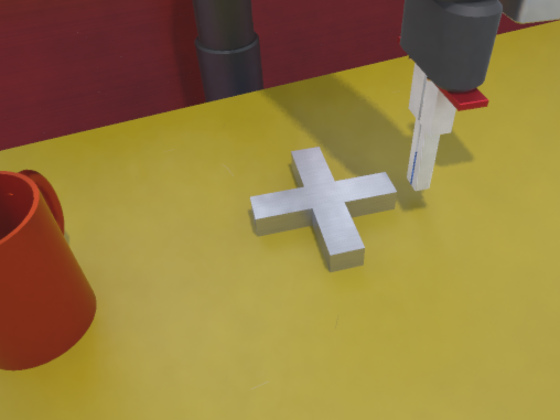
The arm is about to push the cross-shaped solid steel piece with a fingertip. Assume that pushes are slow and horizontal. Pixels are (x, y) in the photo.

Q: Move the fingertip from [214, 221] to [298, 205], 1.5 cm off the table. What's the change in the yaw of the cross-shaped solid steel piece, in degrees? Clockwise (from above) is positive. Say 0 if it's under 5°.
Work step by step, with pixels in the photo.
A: In the photo, it goes mostly right.
The center of mass is at [324, 203].
The push's line passes through the center of mass.
Pushing right, through the center of mass, slides it with almost no turn.
Answer: 0
